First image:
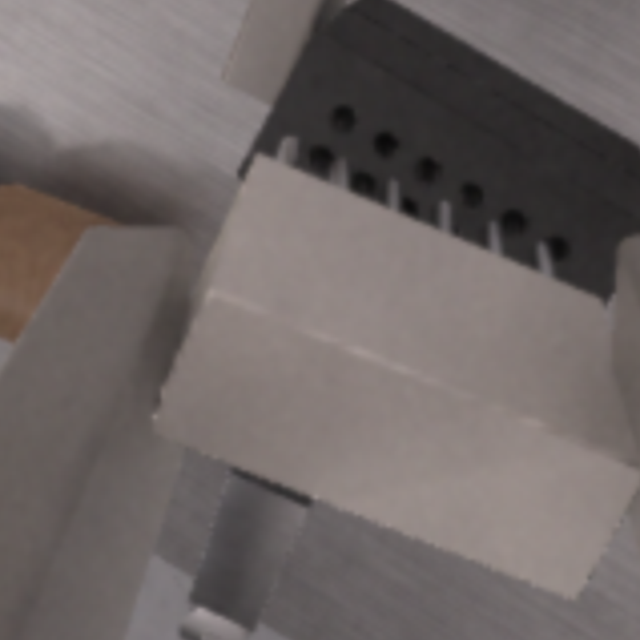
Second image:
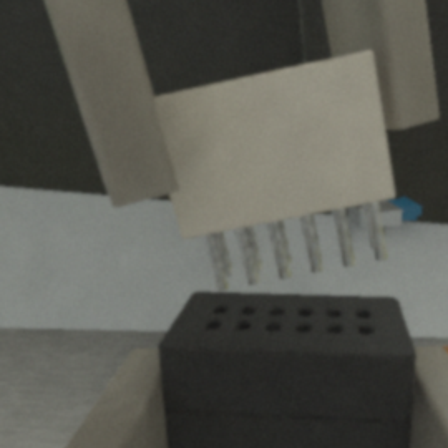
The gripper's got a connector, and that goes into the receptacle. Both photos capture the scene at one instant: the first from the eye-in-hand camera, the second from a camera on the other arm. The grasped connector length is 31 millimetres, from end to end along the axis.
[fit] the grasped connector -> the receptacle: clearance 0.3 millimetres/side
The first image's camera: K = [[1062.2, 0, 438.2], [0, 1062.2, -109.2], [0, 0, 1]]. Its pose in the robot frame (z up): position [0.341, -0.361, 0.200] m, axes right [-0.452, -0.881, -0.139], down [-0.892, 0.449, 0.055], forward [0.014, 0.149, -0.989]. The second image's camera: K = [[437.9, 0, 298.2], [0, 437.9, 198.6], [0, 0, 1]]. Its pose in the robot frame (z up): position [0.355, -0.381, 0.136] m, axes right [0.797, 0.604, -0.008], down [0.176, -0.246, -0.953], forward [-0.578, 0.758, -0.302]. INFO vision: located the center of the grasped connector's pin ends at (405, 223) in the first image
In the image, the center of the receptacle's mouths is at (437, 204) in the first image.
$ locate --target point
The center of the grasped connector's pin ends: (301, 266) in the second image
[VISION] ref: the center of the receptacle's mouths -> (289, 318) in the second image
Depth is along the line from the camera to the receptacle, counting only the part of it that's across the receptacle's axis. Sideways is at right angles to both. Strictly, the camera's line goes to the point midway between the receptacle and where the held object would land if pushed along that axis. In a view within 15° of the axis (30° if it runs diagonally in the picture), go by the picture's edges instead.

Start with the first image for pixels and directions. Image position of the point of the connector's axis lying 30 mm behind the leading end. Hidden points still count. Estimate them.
(399, 446)

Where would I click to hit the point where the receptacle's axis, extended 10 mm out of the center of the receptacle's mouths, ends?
(419, 245)

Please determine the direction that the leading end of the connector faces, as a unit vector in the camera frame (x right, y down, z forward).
[-0.02, -0.18, 0.98]

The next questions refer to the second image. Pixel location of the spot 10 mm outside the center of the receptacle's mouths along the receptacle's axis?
(288, 264)

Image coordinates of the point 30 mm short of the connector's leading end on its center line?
(260, 79)

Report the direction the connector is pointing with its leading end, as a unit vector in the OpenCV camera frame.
[0.20, 0.95, 0.25]

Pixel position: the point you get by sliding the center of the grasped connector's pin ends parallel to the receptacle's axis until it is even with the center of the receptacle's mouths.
(301, 323)

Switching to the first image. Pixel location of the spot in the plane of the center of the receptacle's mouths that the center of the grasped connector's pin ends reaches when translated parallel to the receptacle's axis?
(425, 182)

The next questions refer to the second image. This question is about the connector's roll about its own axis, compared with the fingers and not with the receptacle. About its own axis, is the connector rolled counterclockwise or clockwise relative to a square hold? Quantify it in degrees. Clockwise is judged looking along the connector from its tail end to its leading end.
clockwise, 23°

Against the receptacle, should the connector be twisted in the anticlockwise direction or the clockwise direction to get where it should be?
clockwise

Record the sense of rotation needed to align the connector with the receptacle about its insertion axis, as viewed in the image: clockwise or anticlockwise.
clockwise

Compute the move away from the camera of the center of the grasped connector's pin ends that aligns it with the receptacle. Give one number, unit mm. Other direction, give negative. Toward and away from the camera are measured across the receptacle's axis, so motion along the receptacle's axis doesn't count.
1.4

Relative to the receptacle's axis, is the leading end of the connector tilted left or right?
right

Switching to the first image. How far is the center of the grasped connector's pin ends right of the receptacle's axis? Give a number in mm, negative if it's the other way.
-2.0

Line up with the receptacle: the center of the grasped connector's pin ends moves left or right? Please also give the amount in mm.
right, 2.0 mm
